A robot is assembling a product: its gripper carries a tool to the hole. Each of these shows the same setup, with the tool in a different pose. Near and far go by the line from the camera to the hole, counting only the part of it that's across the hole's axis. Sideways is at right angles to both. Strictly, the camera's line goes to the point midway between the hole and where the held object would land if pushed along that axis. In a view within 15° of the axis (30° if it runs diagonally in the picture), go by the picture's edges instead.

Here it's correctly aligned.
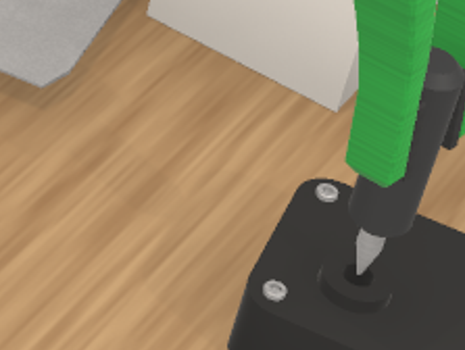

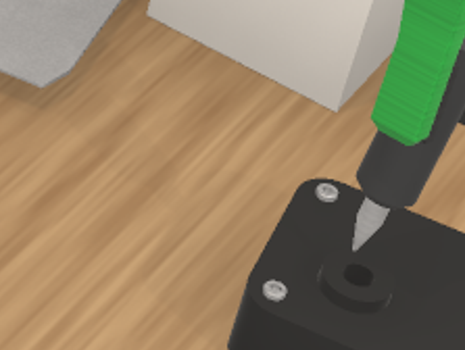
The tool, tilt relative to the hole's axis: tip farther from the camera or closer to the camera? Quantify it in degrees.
9 degrees closer
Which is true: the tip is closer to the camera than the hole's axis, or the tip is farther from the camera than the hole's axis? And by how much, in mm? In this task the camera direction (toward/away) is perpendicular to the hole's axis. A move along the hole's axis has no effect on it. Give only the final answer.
2.4 mm farther
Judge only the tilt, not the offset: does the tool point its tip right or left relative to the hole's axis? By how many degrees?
7 degrees left
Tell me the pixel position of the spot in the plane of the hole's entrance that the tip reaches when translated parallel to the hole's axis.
(349,263)

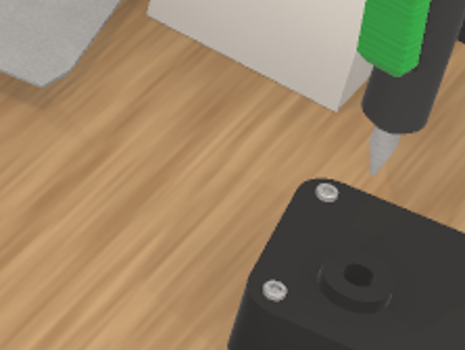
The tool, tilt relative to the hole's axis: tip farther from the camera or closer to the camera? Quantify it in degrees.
0 degrees
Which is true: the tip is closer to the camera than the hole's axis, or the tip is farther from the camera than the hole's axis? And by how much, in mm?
1.1 mm farther
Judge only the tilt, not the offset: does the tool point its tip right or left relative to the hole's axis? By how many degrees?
0 degrees
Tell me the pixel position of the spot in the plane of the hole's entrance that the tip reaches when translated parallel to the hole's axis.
(341,264)

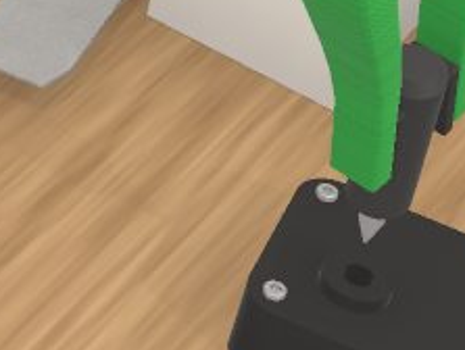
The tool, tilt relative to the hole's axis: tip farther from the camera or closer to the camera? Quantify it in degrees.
14 degrees farther
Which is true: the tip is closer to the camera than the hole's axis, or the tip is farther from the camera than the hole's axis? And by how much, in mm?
2.0 mm closer
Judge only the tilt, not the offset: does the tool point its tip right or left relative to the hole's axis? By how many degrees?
2 degrees right
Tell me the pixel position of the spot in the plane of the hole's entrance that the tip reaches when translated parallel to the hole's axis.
(351,280)

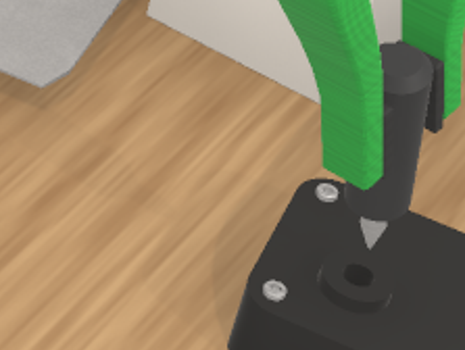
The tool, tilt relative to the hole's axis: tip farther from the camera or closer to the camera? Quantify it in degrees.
13 degrees farther
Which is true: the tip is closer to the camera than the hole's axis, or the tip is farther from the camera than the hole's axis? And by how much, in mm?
0.5 mm farther
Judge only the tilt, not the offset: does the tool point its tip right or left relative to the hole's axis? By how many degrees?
6 degrees right
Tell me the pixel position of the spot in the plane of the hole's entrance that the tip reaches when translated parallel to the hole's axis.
(360,274)

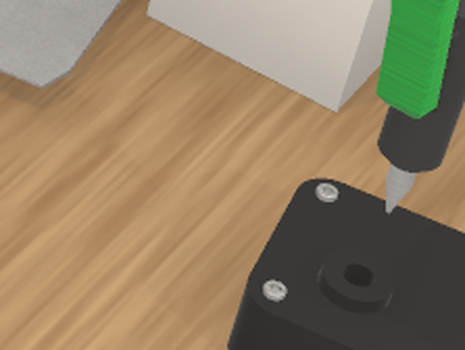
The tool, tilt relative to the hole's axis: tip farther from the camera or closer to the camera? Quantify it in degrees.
0 degrees
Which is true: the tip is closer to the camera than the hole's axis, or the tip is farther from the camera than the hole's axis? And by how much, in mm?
1.2 mm farther
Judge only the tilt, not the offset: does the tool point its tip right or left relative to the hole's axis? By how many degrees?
0 degrees
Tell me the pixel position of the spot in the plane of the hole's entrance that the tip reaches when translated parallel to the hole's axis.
(366,273)

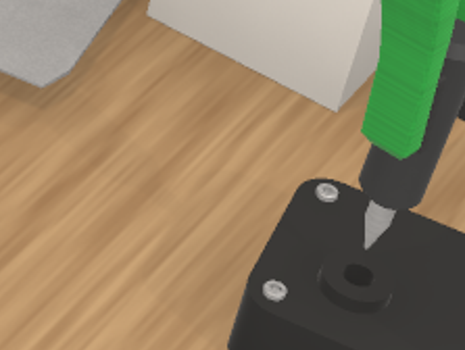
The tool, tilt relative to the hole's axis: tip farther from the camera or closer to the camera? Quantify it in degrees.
2 degrees closer
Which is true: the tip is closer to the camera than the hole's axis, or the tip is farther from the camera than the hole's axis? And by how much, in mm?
1.2 mm farther
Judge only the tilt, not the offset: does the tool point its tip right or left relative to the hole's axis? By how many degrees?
2 degrees left
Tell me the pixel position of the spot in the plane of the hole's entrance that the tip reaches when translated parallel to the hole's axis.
(358,270)

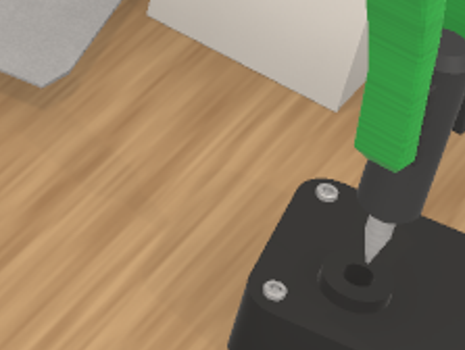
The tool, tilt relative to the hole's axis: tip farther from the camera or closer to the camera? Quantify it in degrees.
0 degrees
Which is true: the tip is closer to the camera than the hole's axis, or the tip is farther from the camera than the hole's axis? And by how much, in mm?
4.9 mm closer
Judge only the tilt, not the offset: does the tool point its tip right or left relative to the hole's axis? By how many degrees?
0 degrees
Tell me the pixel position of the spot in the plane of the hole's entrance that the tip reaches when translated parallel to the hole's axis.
(356,293)
